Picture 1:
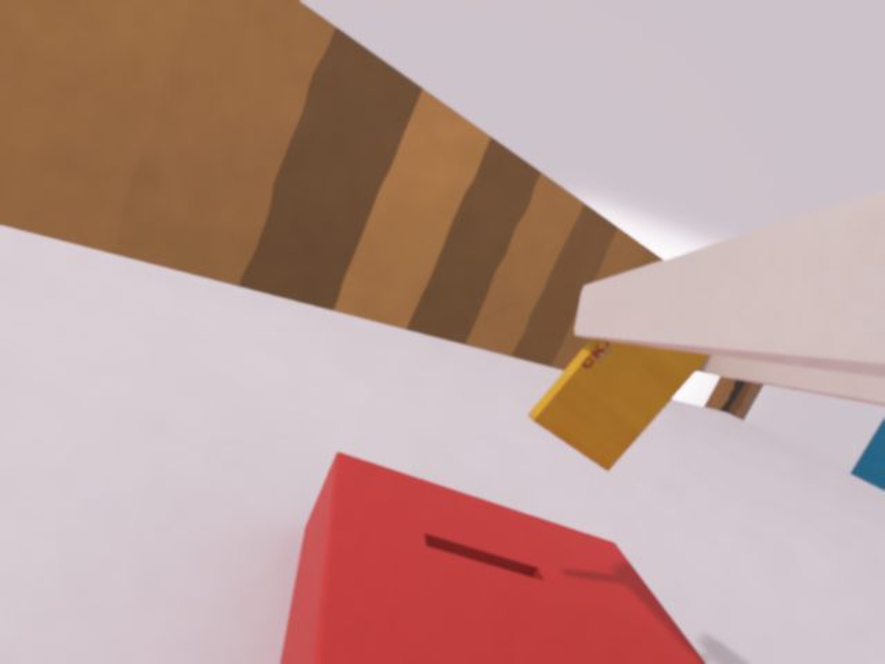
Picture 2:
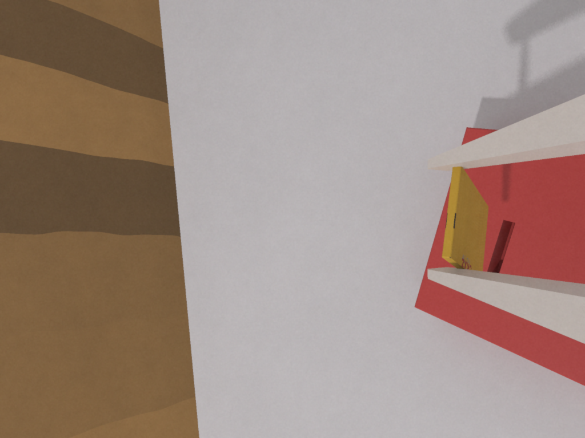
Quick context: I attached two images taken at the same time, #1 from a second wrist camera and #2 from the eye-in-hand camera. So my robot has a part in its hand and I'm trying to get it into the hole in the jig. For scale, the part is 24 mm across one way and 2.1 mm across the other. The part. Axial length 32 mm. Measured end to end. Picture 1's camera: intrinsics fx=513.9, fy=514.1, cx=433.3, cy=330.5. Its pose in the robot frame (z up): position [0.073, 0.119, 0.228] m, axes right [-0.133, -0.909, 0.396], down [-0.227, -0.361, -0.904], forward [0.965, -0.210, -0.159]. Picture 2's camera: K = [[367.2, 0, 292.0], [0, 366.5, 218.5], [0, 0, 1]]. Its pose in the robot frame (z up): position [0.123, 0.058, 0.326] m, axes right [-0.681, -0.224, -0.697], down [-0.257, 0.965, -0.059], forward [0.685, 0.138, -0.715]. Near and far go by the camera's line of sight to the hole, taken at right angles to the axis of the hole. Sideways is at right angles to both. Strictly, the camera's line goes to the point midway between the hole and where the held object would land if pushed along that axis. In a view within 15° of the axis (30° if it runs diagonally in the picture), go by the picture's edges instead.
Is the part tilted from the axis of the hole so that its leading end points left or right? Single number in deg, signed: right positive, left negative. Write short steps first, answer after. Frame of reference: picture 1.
Leading end at (569,444)
20 mm back along its center line: (639,363)
If it were straight, that would be at (617,349)
The difference has a component of 26.8 px right
At about 5.78 px/mm, that's 26.8 / 5.78 = 4.6 mm
Its back end leans asin(4.6 / 20) = 13° that way, so its leading end points left
So: -13
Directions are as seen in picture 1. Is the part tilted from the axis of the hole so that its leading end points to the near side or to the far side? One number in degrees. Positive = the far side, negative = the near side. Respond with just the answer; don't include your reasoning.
-7
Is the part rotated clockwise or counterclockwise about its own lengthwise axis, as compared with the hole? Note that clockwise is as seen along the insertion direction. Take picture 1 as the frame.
Counterclockwise
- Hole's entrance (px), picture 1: (484,557)
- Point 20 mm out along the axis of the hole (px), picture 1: (527,470)
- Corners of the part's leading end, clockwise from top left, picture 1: (527,414), (601,465), (607,471), (532,421)
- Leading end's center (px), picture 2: (481,243)
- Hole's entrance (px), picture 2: (498,255)
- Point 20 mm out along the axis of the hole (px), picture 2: (480,255)
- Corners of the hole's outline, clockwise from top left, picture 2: (503,219), (515,222), (493,290), (482,285)
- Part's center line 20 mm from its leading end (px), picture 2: (464,224)
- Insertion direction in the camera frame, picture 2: [0.70, 0.06, 0.71]
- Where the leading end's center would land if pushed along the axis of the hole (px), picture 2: (506,244)
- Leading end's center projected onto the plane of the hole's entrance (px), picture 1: (507,568)
